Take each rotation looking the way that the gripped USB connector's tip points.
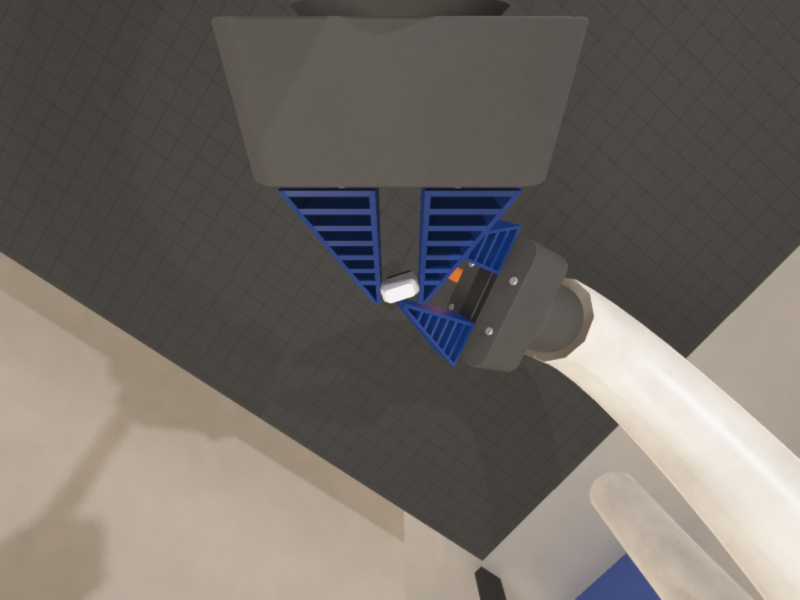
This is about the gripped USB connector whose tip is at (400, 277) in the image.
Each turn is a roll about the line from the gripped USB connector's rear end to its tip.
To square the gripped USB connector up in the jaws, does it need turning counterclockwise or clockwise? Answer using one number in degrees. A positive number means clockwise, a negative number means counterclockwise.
18
